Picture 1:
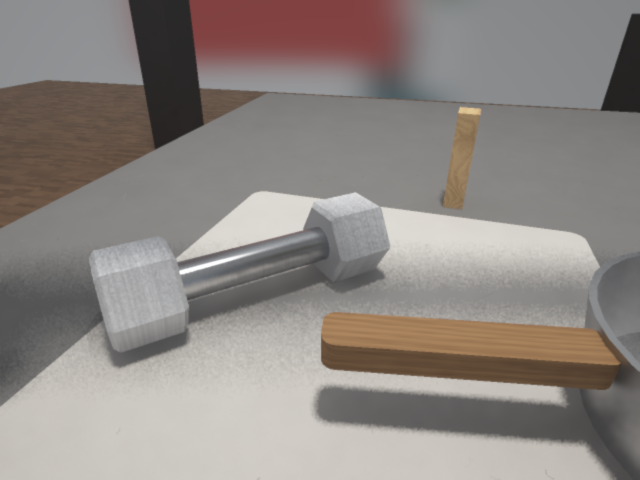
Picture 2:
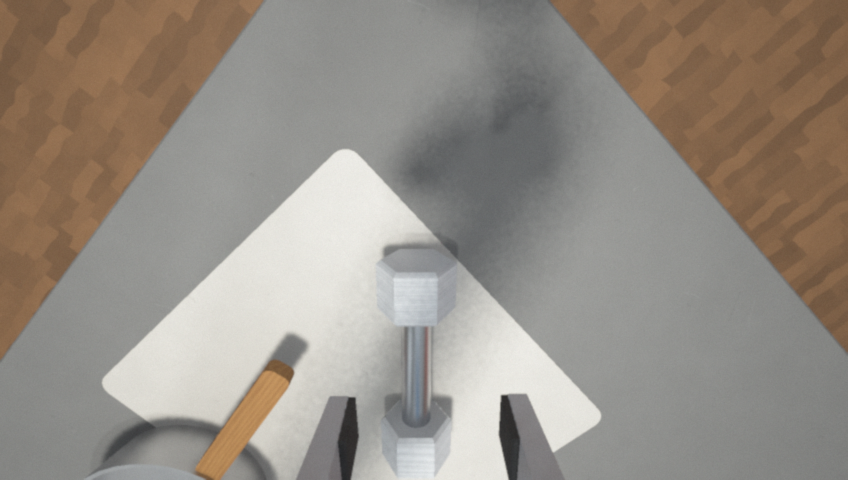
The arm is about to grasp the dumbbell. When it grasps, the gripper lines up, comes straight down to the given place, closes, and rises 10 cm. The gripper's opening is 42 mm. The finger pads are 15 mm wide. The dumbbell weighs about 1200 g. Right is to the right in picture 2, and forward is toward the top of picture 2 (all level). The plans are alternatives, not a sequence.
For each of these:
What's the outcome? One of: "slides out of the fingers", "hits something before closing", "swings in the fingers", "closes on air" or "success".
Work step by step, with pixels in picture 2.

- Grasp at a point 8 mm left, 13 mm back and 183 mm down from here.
Open fingertips: [384, 245] and [443, 244]
Their height above the table: 28 mm
Way in: clear.
Between the pads: nothing. They close 4 mm to the side of it.
Answer: closes on air

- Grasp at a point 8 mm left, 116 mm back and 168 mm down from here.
Open fingertips: [386, 380] and [442, 379]
Their height above the table: 43 mm
Way in: clear.
Between the pads: nothing. They close 5 mm short of it.
Answer: closes on air

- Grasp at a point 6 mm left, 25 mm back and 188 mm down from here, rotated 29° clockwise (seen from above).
Open fingertips: [391, 245] and [441, 270]
Their height above the table: 23 mm
Way in: a finger hits the dumbbell at [438, 294].
Answer: hits something before closing

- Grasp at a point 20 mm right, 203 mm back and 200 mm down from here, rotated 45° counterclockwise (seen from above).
Open fingertips: [430, 451] and [463, 424]
Their height above the table: 12 mm
Way in: clear.
The fingers overlap it by 38 mm from their tips.
They meet a corner or a slope.
That's too steep for friction to hold.
Answer: slides out of the fingers

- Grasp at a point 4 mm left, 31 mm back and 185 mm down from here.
Open fingertips: [391, 268] and [449, 267]
Their height above the table: 26 mm
Way in: a finger hits the dumbbell at [389, 289].
Answer: hits something before closing

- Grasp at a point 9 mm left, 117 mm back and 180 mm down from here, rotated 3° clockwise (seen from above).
Open fingertips: [387, 370] and [440, 371]
Their height above the table: 31 mm
Way in: clear.
The fingers overlap it by 6 mm from their tips.
They meet a corner or a slope.
That's too steep for friction to hold.
Answer: slides out of the fingers
